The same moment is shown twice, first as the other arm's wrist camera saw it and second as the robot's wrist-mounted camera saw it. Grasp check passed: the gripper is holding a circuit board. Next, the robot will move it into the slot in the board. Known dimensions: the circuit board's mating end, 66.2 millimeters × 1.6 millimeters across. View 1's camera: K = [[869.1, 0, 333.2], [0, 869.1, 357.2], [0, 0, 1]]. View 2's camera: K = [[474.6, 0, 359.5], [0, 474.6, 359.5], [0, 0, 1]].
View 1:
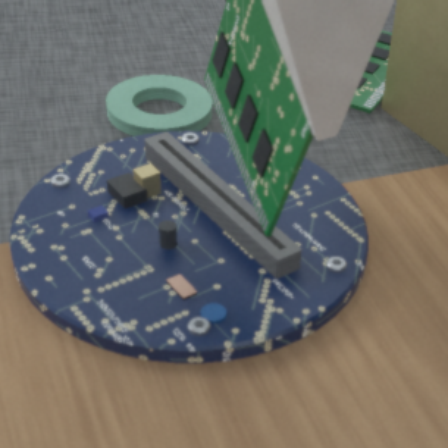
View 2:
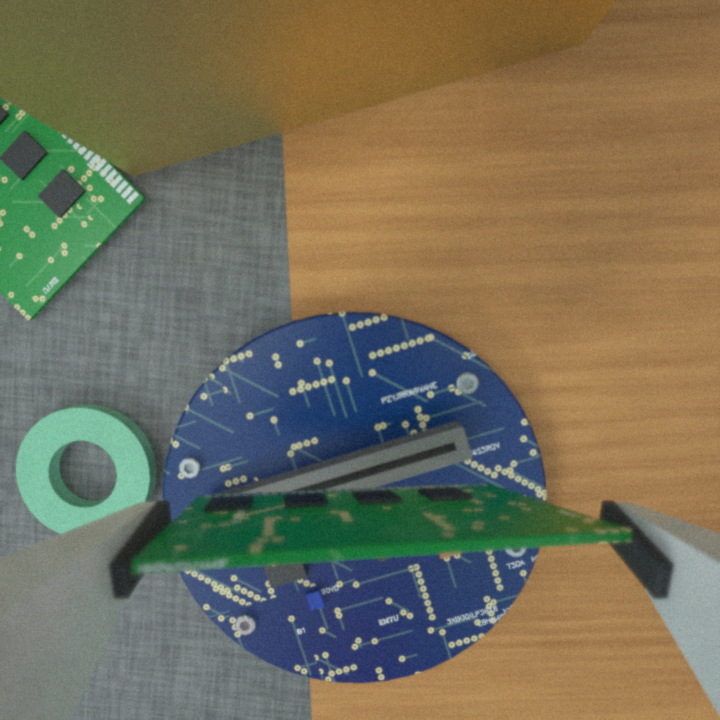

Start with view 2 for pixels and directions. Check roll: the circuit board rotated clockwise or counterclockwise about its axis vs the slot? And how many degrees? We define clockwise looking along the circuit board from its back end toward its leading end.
clockwise, 17°
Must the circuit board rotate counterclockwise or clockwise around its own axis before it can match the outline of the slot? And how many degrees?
counterclockwise, 17°
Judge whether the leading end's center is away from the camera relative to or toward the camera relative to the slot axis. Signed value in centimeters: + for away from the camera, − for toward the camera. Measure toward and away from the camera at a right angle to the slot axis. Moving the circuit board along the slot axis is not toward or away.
-0.44
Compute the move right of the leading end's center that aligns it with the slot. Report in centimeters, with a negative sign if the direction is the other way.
-0.47
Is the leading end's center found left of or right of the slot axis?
right
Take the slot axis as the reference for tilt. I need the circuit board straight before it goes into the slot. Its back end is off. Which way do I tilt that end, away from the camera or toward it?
Away from the camera.
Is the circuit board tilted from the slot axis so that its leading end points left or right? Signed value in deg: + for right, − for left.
-8
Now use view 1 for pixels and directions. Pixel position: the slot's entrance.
(218, 191)
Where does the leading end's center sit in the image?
(235, 153)
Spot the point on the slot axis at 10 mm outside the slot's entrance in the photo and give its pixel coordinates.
(218, 163)
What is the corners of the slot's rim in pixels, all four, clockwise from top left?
(158, 141), (164, 139), (285, 246), (279, 249)
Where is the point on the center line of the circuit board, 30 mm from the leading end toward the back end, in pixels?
(264, 67)
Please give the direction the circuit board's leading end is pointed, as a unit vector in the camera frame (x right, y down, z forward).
[-0.35, 0.59, 0.73]
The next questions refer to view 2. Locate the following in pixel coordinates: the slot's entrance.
(332, 482)
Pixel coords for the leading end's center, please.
(350, 492)
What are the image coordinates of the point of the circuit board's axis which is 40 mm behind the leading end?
(391, 535)
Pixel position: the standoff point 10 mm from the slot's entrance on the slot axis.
(329, 497)
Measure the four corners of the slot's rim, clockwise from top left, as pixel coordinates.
(213, 514), (452, 442), (455, 450), (215, 522)
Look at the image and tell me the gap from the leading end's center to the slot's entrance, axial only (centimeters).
1.61 cm
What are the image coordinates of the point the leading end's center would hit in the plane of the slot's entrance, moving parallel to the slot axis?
(353, 469)
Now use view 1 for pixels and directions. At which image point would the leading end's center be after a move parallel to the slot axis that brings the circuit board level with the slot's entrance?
(234, 199)
